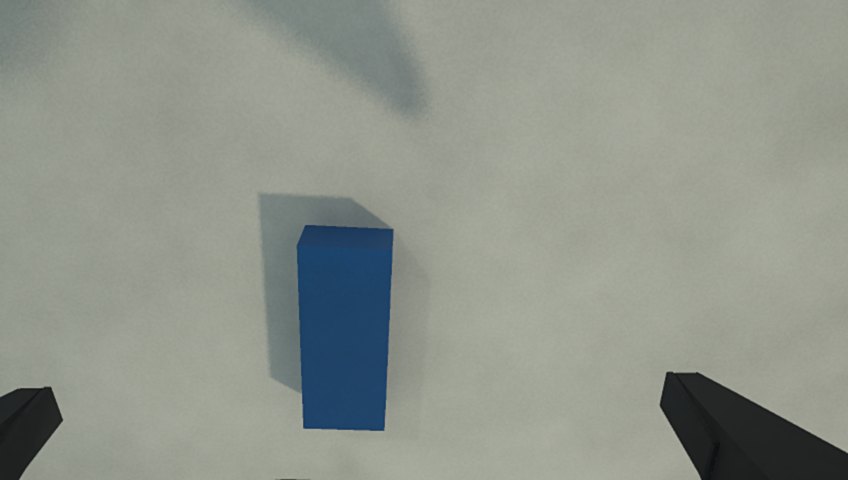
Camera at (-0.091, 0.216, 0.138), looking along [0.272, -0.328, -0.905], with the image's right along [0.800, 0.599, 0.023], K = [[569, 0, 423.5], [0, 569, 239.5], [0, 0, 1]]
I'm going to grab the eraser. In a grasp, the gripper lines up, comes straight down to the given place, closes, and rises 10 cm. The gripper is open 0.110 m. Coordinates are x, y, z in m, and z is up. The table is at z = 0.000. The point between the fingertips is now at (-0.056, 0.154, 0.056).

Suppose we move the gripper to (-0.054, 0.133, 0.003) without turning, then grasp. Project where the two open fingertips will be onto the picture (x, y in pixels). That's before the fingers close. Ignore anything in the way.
(141, 328) and (536, 319)

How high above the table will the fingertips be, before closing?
0.003 m

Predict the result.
It's held firmly, and lifts cleanly.

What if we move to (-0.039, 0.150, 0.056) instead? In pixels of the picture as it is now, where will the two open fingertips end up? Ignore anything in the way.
(137, 458) and (706, 443)

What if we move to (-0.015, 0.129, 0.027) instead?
(239, 459) and (656, 449)

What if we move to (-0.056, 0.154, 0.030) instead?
(122, 323) and (616, 313)
